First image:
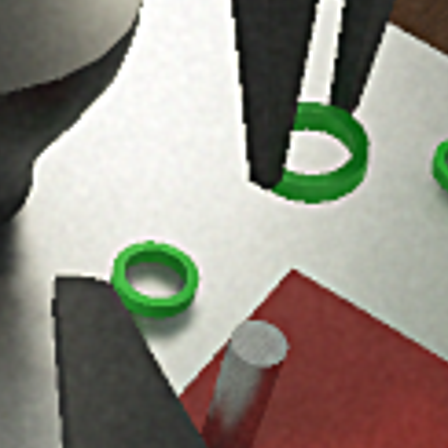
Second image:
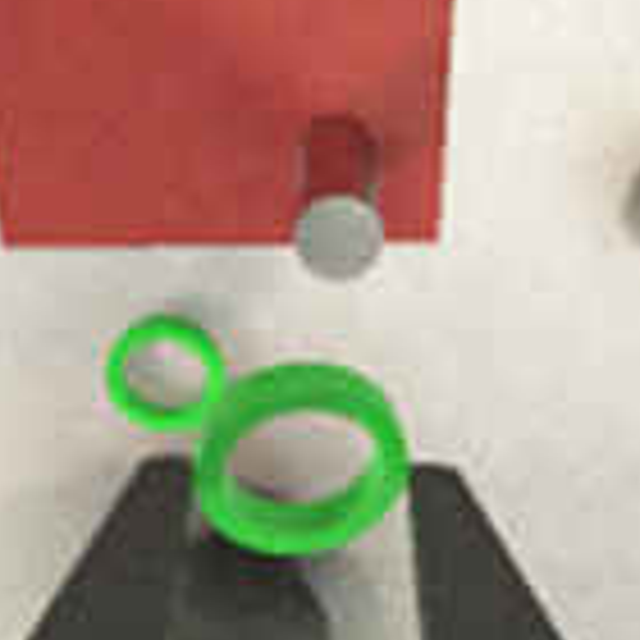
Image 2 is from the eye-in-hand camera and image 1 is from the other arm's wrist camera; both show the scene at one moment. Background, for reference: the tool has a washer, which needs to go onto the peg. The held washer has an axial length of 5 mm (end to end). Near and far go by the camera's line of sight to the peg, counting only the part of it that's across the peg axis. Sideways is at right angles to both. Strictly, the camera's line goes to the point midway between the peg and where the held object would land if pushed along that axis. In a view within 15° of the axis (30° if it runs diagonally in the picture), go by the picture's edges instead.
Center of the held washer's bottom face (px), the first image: [308, 160]
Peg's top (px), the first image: [259, 342]
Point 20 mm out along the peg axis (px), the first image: [277, 287]
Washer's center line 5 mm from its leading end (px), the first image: [309, 143]
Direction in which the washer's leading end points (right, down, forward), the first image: [0.17, 0.58, 0.80]
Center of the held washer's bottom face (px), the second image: [297, 446]
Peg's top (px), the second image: [338, 241]
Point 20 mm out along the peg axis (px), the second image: [339, 297]
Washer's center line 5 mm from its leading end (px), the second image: [302, 473]
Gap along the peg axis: 5.39 cm
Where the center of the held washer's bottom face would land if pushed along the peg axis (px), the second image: [305, 261]
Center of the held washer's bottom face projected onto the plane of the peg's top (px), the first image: [258, 323]

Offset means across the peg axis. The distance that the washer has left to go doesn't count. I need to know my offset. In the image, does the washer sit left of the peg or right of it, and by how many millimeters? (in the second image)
Left of it, 5.1 mm

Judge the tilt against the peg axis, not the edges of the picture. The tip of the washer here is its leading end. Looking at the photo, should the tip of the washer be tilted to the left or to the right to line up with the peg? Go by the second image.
To the right.

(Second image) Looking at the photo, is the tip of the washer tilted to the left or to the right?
To the left.

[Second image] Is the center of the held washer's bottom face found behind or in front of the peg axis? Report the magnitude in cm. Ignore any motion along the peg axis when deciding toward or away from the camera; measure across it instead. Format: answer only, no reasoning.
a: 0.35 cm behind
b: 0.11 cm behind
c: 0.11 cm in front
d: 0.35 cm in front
a

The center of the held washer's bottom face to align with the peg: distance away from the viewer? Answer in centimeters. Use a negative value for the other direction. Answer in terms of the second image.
-0.35

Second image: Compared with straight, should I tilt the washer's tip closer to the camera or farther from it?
Farther from the camera.
